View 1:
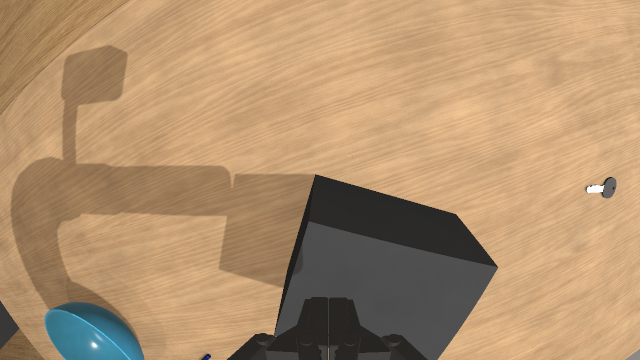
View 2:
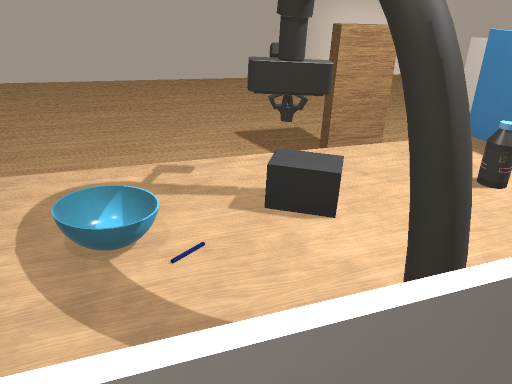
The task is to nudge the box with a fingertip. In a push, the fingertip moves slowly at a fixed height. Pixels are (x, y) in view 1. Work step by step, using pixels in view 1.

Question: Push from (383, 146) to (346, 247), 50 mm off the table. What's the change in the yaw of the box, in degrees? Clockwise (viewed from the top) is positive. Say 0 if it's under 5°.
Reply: Center of mass: (377, 271)
Looking along the push, its line passes 32 mm right of the center of mass.
Pushing on the right turns it counterclockwise.
Answer: -22
